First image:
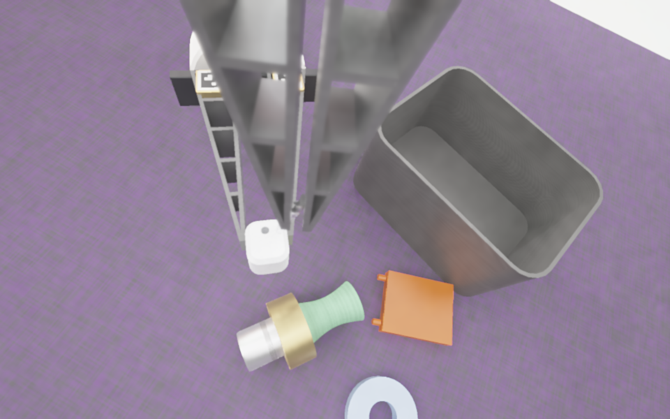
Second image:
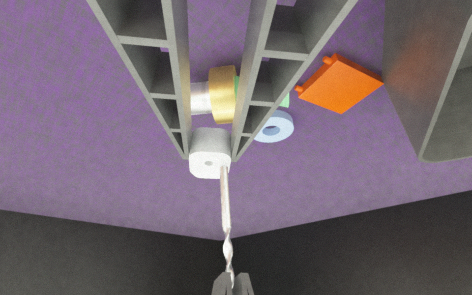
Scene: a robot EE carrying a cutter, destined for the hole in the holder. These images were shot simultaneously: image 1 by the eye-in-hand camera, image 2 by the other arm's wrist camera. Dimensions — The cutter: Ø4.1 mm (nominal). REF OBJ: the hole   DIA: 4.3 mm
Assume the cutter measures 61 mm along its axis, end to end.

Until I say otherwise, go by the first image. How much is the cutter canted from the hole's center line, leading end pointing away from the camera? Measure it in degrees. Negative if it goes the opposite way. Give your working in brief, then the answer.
Leading end at (279, 230)
50 mm back along its center line: (296, 207)
If it were straight, that would be at (279, 169)
The difference has a component of 34.6 px towards the camera
At about 2.44 px/mm, that's 34.6 / 2.44 = 14.2 mm
Its back end leans asin(14.2 / 50) = 16° that way, so its leading end points away from the camera
So: 16
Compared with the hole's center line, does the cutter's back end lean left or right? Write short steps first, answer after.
Leading end at (279, 230)
50 mm back along its center line: (296, 207)
If it were straight, that would be at (279, 169)
The difference has a component of 15.1 px right
At about 2.89 px/mm, that's 15.1 / 2.89 = 5.2 mm
Its back end leans asin(5.2 / 50) = 6° that way, so its leading end points left
So: right
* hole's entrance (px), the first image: (265, 230)
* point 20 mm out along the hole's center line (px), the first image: (263, 210)
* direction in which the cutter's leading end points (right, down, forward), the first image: [-0.27, 0.22, 0.94]
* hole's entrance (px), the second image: (208, 163)
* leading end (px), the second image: (223, 166)
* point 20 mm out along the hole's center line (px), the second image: (206, 204)
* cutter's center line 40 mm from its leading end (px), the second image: (228, 260)
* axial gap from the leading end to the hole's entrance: 0.6 mm
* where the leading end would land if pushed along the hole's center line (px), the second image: (223, 165)
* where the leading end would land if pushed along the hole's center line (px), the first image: (279, 230)
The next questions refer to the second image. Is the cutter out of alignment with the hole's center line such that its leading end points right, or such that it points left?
left
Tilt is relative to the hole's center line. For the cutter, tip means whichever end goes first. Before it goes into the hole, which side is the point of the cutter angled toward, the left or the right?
It's angled toward the left.
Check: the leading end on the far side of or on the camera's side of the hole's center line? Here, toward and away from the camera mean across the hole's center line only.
far side
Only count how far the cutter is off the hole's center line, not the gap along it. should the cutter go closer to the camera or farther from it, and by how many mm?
closer to the camera, 1.2 mm
